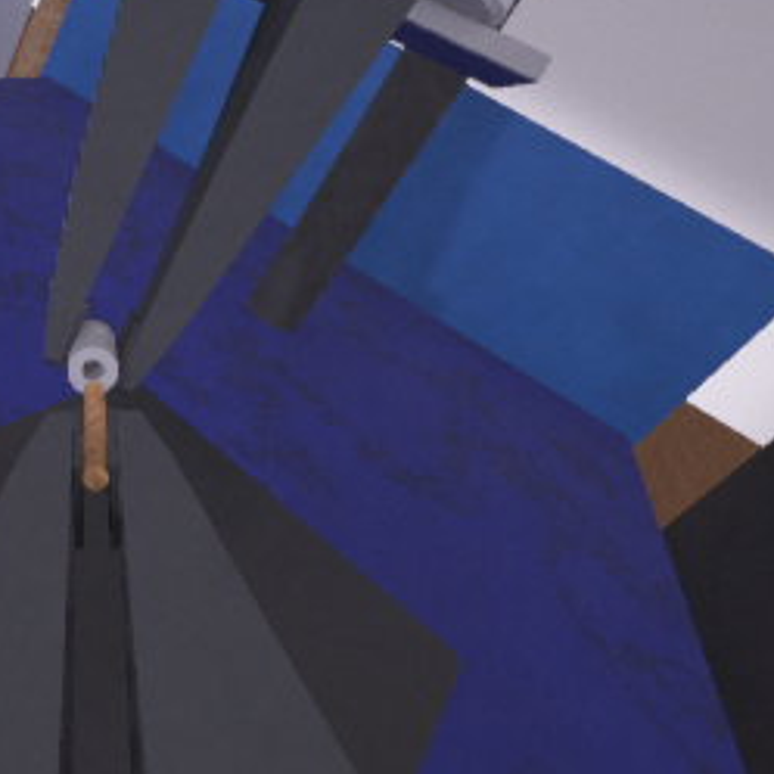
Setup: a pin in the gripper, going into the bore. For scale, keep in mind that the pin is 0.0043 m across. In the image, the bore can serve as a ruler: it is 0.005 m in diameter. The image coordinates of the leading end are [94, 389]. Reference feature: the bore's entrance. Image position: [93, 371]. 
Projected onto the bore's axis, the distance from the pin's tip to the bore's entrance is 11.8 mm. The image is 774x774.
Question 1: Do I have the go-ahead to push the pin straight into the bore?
Yes. It's lined up and straight, so slide it straight in.
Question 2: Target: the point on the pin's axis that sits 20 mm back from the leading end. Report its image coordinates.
[94, 427]
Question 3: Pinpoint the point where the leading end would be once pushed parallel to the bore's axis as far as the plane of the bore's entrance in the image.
[93, 371]
